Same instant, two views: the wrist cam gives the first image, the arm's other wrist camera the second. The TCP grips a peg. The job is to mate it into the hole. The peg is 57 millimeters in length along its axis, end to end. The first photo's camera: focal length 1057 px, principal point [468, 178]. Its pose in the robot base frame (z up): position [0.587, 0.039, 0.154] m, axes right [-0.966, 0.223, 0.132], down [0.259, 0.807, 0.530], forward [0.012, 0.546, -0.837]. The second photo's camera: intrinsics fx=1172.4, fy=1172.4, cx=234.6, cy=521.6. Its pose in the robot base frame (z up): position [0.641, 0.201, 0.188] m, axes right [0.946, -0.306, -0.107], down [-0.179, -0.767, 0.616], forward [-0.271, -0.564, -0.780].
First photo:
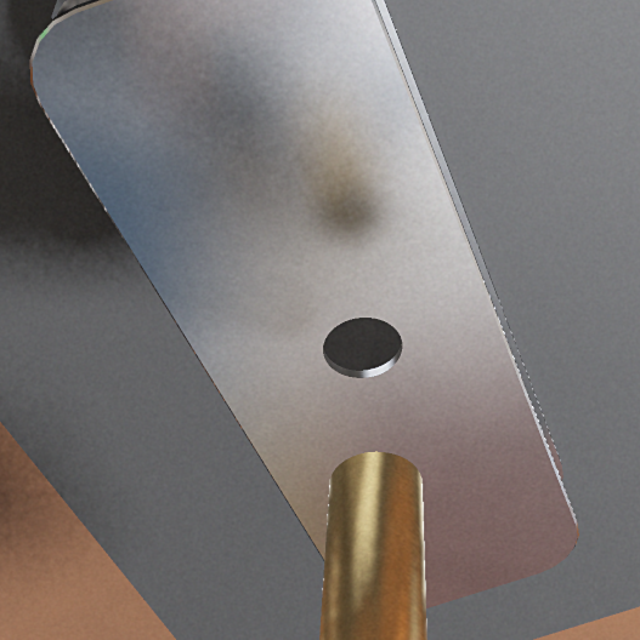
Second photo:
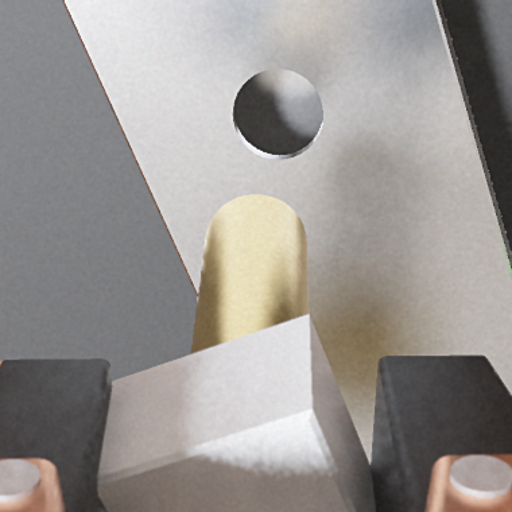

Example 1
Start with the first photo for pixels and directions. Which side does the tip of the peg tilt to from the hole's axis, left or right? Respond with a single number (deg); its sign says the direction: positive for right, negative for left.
4
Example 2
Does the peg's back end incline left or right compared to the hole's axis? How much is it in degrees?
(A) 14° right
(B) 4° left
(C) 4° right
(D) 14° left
B
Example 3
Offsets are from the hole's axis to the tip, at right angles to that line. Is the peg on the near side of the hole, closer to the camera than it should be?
Yes
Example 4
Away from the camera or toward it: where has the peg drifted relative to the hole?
Toward it
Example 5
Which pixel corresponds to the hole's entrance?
[362, 348]
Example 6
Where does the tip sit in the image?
[376, 484]
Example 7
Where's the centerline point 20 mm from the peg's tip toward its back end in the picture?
[373, 617]
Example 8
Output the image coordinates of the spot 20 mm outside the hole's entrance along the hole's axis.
[369, 440]
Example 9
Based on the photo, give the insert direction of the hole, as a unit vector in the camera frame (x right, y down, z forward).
[-0.13, -0.53, 0.84]
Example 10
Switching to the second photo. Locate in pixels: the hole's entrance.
[277, 115]
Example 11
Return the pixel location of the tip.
[255, 243]
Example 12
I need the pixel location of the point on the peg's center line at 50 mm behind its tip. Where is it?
[243, 490]
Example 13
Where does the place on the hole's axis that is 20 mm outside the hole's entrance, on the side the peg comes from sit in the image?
[265, 169]
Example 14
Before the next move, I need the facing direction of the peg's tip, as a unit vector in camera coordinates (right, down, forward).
[0.04, -0.62, 0.78]
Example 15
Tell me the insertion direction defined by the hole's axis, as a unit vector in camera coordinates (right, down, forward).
[0.11, -0.62, 0.78]
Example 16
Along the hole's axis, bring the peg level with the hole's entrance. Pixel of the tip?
[277, 145]
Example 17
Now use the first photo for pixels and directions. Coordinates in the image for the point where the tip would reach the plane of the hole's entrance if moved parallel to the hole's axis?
[363, 327]
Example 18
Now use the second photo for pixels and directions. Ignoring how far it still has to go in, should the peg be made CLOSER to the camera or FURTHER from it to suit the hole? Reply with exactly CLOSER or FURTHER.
CLOSER
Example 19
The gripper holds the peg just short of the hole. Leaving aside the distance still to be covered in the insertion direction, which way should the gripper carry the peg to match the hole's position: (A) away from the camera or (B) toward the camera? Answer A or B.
B
